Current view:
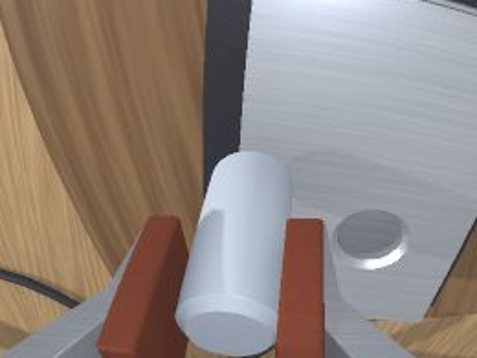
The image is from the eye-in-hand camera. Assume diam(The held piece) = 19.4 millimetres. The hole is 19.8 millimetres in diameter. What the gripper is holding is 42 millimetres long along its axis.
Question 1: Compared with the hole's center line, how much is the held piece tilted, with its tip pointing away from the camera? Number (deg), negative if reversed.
-4
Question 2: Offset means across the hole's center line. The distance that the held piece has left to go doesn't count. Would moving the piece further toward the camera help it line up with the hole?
No
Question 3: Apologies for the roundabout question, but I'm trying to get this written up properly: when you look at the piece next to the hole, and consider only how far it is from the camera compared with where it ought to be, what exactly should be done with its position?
Move it farther from the camera
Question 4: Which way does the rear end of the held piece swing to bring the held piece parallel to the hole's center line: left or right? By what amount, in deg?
1° left
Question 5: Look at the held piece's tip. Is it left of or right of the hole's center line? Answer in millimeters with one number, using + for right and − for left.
-31.4
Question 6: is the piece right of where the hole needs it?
no
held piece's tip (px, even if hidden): (252, 179)
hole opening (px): (370, 241)
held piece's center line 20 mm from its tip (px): (242, 241)
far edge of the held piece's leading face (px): (255, 203)
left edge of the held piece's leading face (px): (221, 180)
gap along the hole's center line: 8.0 mm
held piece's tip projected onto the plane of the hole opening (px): (257, 161)
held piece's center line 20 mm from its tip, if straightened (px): (240, 235)
